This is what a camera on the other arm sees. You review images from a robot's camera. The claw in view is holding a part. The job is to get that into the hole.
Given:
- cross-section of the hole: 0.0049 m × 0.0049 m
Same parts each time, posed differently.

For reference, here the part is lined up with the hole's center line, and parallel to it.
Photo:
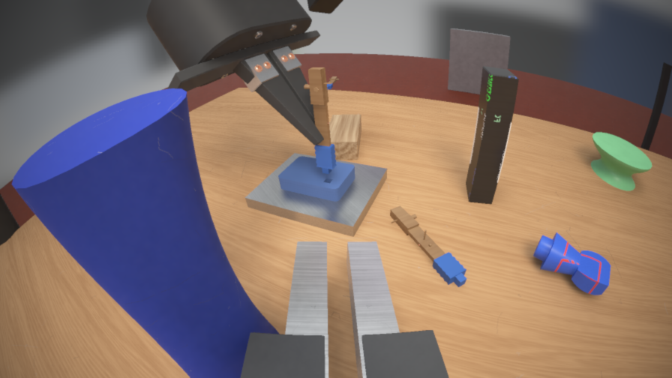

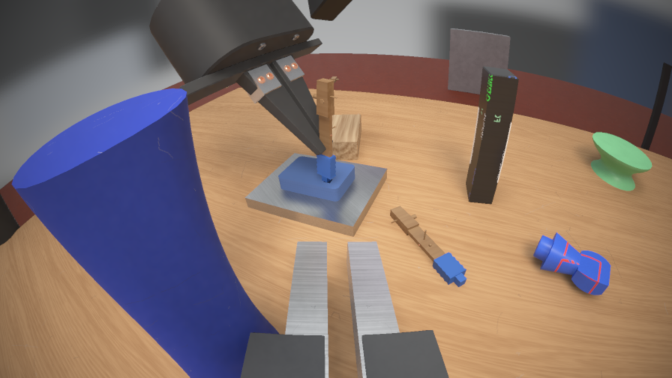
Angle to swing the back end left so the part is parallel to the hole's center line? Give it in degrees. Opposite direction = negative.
4

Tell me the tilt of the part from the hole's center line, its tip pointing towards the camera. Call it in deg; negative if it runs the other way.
-3

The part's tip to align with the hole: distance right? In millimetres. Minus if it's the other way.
1.1

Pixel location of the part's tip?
(326, 180)

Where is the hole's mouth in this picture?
(328, 180)

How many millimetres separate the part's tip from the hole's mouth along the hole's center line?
0.4 mm
